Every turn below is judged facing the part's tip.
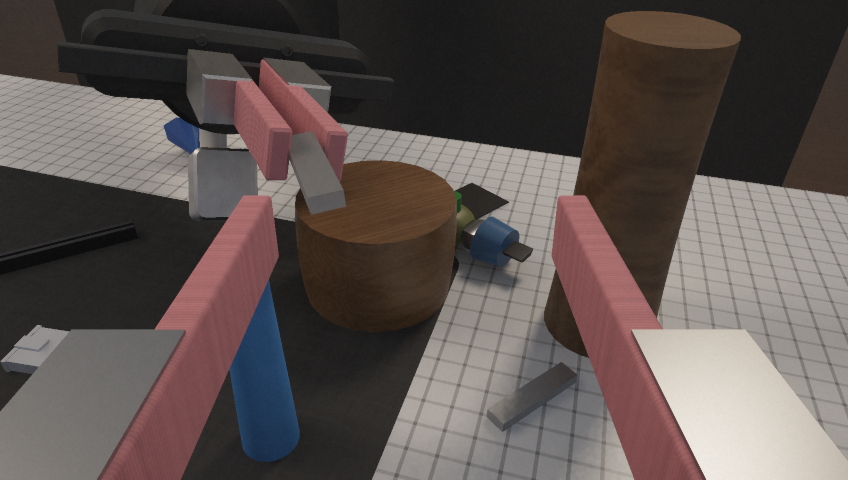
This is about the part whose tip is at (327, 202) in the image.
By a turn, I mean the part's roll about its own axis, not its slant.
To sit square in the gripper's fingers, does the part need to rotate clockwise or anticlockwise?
clockwise
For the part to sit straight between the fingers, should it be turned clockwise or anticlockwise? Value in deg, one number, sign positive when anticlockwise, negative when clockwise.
-17.5
